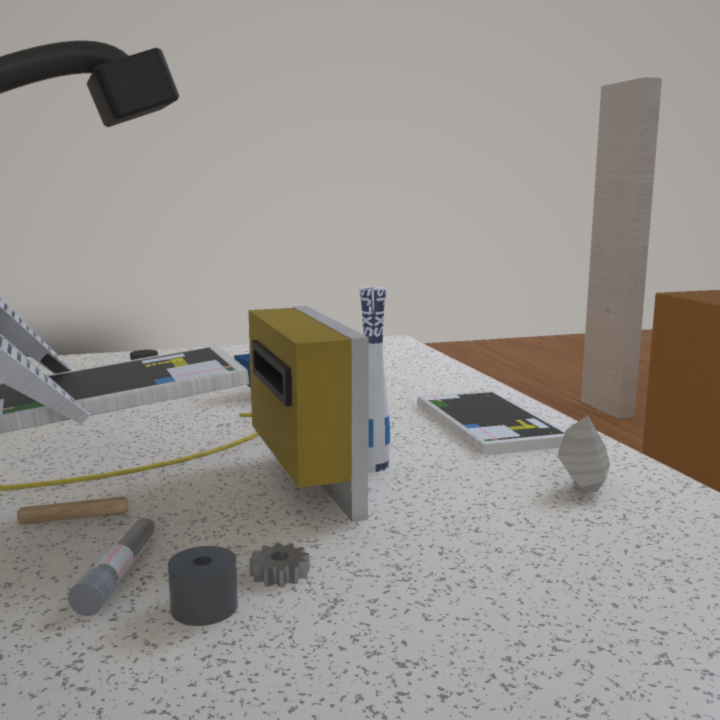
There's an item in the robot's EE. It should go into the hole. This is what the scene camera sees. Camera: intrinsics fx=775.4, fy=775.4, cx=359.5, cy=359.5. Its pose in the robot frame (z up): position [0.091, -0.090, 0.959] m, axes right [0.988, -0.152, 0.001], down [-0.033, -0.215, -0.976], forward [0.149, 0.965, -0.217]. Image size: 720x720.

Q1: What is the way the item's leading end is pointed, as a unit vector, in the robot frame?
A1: [0.97, 0.24, 0.10]
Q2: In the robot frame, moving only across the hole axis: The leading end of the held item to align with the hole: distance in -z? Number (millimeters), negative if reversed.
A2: 8.0
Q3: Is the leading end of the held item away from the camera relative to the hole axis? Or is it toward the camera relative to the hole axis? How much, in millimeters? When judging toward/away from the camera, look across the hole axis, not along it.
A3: Hard to tell from this view: somewhere between 16.0 mm toward and 5.0 mm toward. I'd look again from closer, or from another side.
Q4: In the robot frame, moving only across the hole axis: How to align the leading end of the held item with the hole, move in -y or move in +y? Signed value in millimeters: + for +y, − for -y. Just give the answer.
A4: 9.8
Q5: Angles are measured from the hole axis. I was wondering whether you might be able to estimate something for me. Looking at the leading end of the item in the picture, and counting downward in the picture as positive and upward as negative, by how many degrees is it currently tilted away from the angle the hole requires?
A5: -6°
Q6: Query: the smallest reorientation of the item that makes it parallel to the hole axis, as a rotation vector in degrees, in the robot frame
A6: [-1, 6, -3]
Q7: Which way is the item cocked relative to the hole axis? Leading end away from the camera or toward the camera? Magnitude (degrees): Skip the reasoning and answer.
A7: Away, 2°
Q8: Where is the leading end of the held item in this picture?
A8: [231, 363]
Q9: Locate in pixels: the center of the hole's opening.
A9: [267, 370]
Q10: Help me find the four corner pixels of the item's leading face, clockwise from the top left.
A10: [216, 344], [247, 369], [249, 384], [218, 357]
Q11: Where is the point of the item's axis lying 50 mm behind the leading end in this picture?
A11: [134, 381]
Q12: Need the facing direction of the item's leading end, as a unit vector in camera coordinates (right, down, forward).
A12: [0.92, -0.18, 0.36]
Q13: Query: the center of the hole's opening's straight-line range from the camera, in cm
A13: 42.8 cm
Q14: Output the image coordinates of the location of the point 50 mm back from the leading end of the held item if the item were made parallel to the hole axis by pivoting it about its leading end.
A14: [133, 370]
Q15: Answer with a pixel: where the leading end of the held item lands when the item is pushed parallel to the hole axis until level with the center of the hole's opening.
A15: [271, 360]
